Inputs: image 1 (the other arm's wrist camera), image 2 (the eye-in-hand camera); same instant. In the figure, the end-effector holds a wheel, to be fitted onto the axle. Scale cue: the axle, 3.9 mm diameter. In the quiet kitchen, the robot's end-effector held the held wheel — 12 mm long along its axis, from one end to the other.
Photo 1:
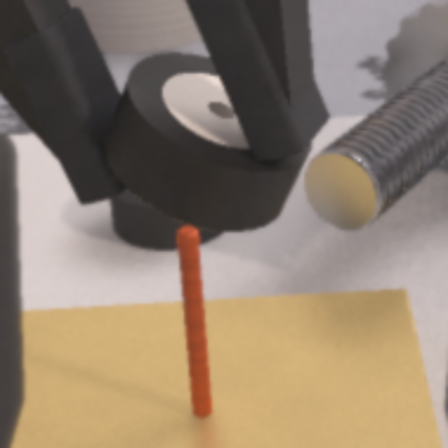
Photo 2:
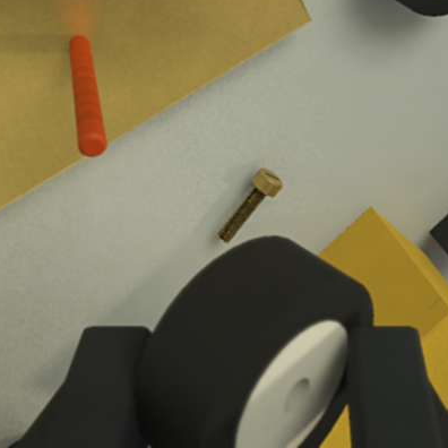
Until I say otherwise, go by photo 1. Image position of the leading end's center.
[194, 173]
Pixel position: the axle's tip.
[187, 230]
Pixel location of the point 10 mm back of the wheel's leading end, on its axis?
[216, 122]
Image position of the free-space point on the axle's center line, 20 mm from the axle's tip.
[178, 125]
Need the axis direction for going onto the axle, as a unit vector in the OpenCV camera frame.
[0.05, 0.89, 0.46]
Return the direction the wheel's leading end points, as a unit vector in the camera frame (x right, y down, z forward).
[-0.37, 0.76, 0.54]
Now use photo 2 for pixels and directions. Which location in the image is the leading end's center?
[229, 337]
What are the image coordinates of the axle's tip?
[93, 147]
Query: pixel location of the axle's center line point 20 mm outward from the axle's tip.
[105, 240]
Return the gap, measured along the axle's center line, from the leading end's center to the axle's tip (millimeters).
21.7 mm
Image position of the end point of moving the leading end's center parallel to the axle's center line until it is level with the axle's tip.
[194, 233]
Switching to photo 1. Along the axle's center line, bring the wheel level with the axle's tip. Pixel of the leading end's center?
[204, 294]
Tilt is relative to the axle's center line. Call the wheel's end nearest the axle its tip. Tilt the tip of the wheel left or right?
Right
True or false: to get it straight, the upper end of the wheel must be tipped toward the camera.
False
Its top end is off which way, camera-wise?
Toward the camera.
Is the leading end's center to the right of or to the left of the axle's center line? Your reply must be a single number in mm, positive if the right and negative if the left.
2.0
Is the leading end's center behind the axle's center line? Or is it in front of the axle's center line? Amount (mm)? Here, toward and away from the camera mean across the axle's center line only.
In front, 23.1 mm
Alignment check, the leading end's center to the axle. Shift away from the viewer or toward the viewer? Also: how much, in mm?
Away, 23.1 mm
